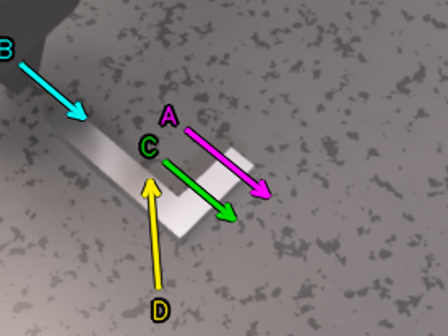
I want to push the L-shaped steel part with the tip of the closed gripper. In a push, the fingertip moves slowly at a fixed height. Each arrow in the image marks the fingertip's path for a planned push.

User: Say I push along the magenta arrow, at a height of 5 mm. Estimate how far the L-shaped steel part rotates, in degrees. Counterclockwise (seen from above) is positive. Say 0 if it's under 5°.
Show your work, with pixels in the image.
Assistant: The push goes from (187, 130) to (267, 195).
In the image, it goes mostly right.
The center of mass is at (149, 176).
The push's line passes above the center of mass.
Pushing right, above the center of mass, turns it clockwise.
Answer: -23
